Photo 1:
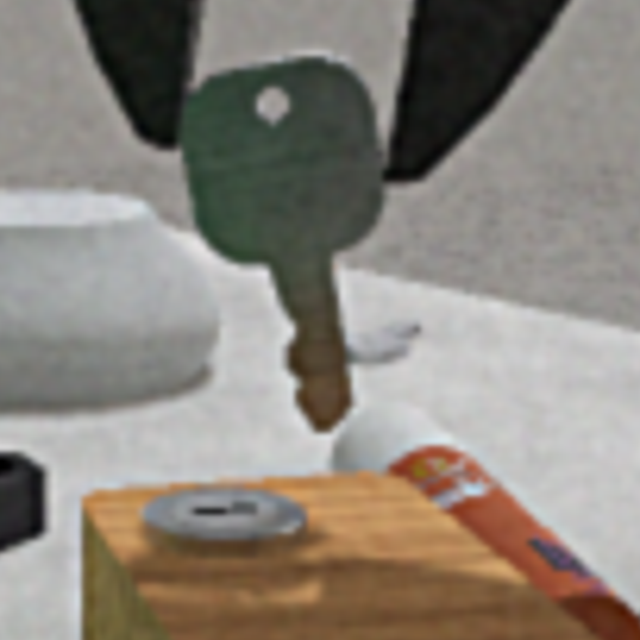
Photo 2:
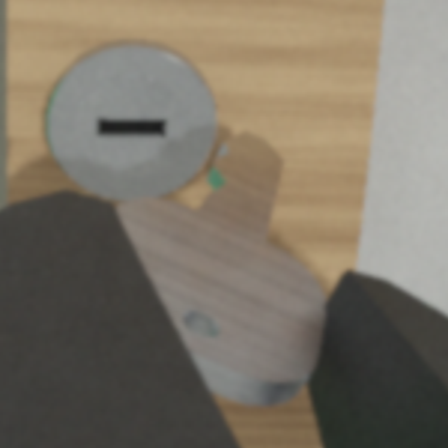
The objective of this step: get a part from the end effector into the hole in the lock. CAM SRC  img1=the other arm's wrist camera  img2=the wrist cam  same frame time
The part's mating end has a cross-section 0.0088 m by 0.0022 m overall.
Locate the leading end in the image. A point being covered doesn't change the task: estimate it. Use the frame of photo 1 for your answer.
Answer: (325, 429)

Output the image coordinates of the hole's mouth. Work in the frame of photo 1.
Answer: (224, 510)

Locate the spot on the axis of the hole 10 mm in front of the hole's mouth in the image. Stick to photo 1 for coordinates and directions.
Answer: (226, 438)

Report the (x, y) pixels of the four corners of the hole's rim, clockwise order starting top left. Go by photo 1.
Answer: (190, 509), (254, 505), (259, 510), (194, 515)

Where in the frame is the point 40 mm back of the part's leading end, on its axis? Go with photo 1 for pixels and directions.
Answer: (278, 131)

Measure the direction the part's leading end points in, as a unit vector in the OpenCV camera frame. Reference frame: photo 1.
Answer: [0.20, 0.87, 0.46]

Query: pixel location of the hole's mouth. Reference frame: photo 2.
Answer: (131, 127)

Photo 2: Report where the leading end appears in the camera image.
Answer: (251, 141)

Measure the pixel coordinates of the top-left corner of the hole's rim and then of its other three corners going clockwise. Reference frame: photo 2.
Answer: (97, 118), (166, 119), (165, 136), (97, 135)

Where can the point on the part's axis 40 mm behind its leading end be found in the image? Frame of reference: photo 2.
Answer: (200, 316)

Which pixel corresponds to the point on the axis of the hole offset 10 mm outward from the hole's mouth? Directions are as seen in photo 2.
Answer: (132, 162)

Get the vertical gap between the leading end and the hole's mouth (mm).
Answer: 9.5 mm

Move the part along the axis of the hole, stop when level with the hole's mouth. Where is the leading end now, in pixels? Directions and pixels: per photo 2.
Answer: (245, 109)

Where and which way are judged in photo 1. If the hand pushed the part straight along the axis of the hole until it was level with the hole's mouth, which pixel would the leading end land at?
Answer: (322, 497)

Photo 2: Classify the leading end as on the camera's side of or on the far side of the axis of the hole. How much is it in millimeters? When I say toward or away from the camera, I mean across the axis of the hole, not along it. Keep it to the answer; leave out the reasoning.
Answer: Camera's side, 0.8 mm

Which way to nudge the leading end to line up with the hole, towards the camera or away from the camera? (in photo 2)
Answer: Away

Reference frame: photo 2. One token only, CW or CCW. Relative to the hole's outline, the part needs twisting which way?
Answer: CCW

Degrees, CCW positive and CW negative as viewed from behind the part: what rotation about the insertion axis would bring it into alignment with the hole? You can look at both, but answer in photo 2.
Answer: 20°

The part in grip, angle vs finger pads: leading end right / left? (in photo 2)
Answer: Right

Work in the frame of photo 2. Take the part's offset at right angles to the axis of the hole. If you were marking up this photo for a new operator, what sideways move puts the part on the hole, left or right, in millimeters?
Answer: Left, 15.0 mm

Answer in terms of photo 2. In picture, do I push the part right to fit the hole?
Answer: No

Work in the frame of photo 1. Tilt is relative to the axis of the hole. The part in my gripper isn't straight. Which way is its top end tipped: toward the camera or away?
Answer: Toward the camera.

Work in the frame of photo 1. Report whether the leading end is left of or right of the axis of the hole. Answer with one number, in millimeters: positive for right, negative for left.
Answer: 13.2

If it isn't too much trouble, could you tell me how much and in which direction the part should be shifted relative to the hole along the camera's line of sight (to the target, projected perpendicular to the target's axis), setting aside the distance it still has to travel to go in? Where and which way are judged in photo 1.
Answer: 7.0 mm toward the camera
